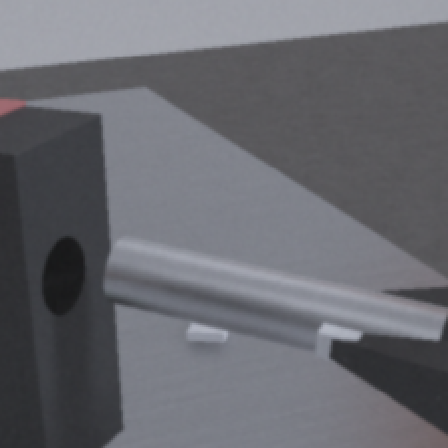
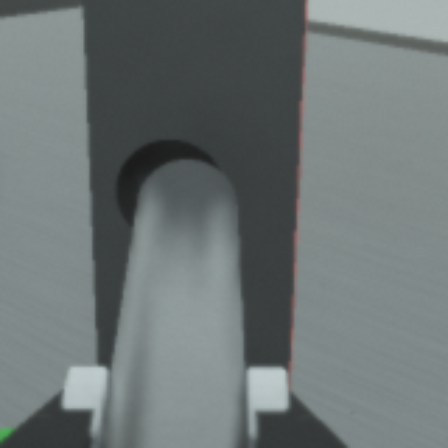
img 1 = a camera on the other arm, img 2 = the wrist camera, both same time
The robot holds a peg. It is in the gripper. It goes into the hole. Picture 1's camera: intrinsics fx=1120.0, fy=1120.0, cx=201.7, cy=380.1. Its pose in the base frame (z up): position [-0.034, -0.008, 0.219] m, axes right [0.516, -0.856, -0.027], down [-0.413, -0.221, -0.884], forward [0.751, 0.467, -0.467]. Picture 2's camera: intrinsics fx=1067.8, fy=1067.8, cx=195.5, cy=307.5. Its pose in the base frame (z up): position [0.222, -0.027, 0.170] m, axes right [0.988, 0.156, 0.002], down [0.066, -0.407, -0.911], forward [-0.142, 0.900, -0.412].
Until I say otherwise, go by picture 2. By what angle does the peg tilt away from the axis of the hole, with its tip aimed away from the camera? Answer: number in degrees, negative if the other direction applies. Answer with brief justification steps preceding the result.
Tip at [187, 206]
50 mm back along its center line: [179, 350]
If it were straight, that would be at [156, 321]
The difference has a component of 22.7 px away from the camera
At about 6.29 px/mm, that's 22.7 / 6.29 = 3.6 mm
Its rear end leans asin(3.6 / 50) = 4° that way, so its tip points toward the camera
Answer: -4
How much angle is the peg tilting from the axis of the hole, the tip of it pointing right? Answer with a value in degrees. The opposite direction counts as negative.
-5
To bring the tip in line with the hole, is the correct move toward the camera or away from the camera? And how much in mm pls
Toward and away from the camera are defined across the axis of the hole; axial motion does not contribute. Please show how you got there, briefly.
Picture 2: tip at [187, 206], hole at [170, 193]
Picture 1: tip at [119, 270], hole at [64, 276]
Let g be the gap along the axis, d the offset away from picture 2's camera, and s the offset to the right in picture 2
s ≈ 3.8 mm
In picture 2 it looks 1.3 mm out along the axis: 0.33 g + 0.94 d - 0.03 s = 1.3
In picture 1 it looks 14.3 mm out along the axis: 0.85 g + 0.1 d + 0.52 s = 14.3
Solving: g = 14.9 mm, d = -3.7 mm
Answer: away, 3.7 mm
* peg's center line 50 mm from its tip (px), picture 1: [296, 311]
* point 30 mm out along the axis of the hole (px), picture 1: [161, 293]
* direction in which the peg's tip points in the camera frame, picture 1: [-0.92, -0.24, 0.31]
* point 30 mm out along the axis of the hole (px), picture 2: [153, 247]
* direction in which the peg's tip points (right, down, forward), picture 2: [0.02, -0.50, 0.87]
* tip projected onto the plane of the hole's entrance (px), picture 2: [194, 181]
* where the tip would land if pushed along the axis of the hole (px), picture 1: [72, 261]
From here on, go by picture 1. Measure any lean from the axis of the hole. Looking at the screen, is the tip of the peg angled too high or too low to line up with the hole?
Too high
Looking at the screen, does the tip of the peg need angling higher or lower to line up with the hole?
Lower
